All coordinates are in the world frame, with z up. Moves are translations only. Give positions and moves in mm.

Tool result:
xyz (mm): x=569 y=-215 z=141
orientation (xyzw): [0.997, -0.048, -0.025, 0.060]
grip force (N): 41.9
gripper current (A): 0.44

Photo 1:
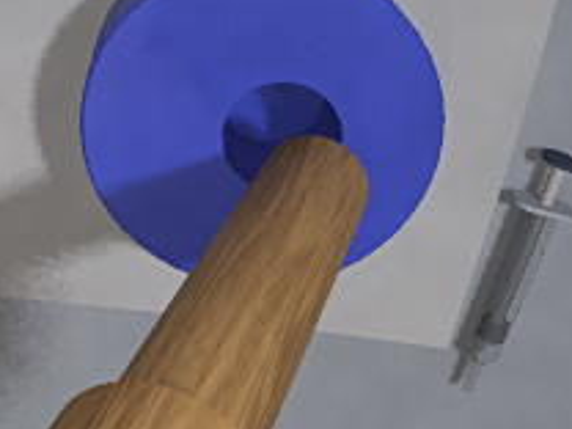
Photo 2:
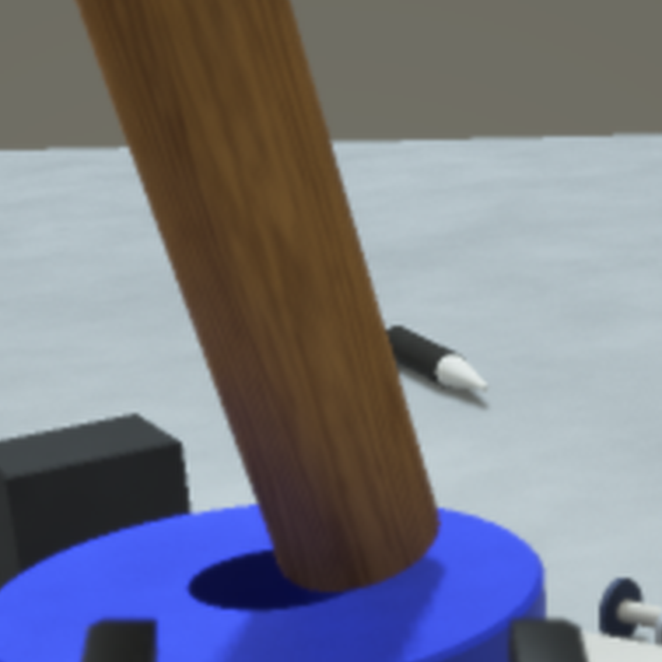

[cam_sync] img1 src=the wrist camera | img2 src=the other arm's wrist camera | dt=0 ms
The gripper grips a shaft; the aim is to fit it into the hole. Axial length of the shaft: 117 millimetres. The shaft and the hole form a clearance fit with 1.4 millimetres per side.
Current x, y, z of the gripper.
x=569 y=-215 z=141
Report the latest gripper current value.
0.44 A
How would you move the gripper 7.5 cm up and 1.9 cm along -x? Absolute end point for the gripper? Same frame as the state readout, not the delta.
x=550 y=-215 z=216
